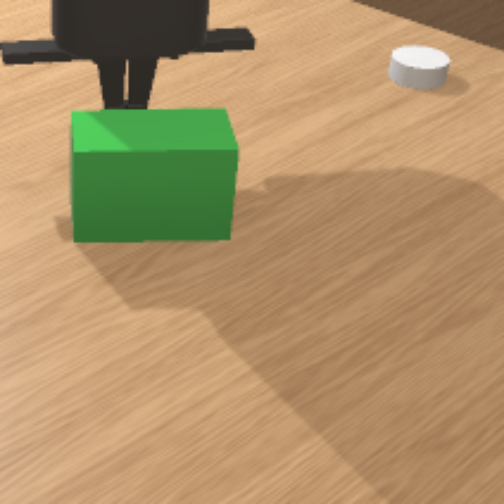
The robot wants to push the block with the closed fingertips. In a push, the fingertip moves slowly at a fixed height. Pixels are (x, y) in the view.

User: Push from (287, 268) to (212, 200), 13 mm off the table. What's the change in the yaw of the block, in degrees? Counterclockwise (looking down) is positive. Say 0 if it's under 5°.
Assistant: 17
